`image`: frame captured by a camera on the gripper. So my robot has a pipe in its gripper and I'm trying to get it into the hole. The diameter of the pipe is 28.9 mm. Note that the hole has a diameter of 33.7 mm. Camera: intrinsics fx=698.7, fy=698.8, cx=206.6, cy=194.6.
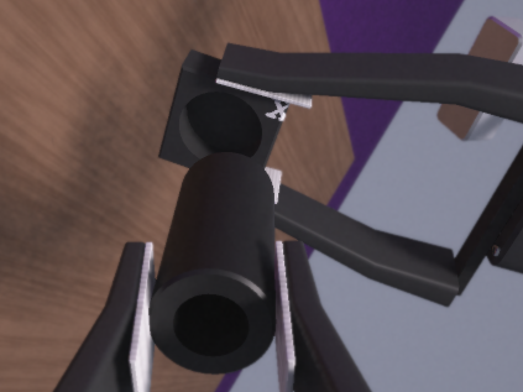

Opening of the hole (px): (220, 130)
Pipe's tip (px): (227, 195)
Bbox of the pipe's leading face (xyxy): [181, 152, 274, 236]
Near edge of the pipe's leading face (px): (242, 154)
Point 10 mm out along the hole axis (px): (214, 143)
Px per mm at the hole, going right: 2.5
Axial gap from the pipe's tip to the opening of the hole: 63 mm
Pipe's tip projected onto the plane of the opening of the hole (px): (260, 101)
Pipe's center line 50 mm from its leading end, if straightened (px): (187, 308)

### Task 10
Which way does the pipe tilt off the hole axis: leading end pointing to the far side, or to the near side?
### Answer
Far side

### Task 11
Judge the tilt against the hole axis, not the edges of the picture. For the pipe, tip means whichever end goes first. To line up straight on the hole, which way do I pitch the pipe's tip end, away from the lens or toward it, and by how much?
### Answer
Toward the lens, 12°

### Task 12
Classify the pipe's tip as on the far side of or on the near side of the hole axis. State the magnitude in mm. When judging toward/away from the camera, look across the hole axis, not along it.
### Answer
Near side, 19 mm

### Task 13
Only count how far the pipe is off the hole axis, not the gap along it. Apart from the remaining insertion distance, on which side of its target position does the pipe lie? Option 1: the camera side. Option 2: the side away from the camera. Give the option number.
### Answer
1

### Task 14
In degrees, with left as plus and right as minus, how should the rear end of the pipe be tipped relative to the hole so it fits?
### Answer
+5°

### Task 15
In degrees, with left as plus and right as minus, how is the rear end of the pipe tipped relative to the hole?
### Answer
-5°
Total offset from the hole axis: 21 mm
